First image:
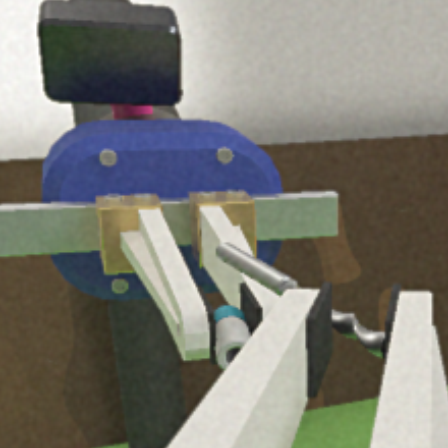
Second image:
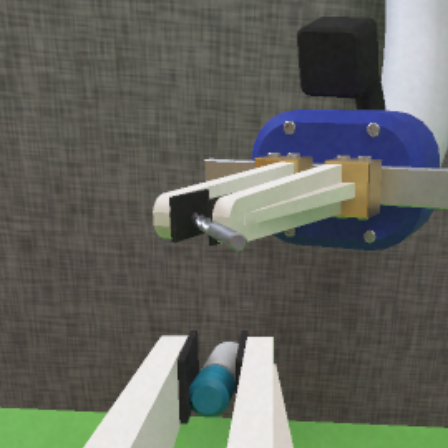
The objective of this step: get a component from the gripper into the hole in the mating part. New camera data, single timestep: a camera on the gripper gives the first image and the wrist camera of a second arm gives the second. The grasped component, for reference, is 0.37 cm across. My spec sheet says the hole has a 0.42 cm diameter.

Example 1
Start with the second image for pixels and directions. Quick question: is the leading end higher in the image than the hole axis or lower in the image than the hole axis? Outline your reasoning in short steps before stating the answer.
Leading end at (238, 242), hole at (230, 358)
Gap along the axis ≈ 3.3 mm
Pushed straight in, it lands at (235, 244)
Its miss has a component of 114.1 px up in the image
Scale that way ≈ 4.82 px/mm
Offset = 114.1 / 4.82 = 23.7 mm
=> higher
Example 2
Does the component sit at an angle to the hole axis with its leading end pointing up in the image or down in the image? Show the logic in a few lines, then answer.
Leading end at (238, 242)
50 mm back along its center line: (199, 221)
If it were straight, that would be at (268, 214)
The difference has a component of 5.7 px down in the image
At about 3.79 px/mm, that's 5.7 / 3.79 = 1.5 mm
Its back end leans asin(1.5 / 50) = 2° that way, so its leading end points up in the image
=> up
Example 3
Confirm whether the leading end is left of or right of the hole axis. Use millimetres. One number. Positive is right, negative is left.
2.0
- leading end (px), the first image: (223, 250)
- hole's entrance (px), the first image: (236, 357)
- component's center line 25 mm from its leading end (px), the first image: (286, 288)
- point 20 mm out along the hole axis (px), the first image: (244, 396)
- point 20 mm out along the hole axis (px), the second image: (244, 332)
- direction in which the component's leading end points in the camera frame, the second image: [0.32, 0.25, -0.91]
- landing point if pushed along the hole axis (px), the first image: (222, 246)
